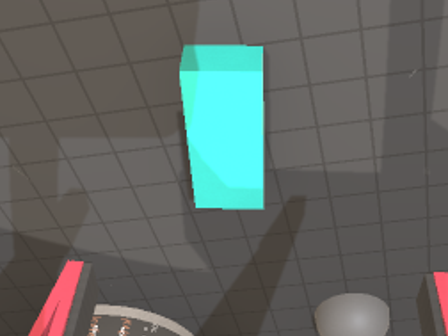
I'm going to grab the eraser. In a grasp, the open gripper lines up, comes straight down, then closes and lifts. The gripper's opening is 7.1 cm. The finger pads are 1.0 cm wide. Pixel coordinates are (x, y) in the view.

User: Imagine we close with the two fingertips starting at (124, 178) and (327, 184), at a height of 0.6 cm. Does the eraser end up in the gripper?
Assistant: Yes.
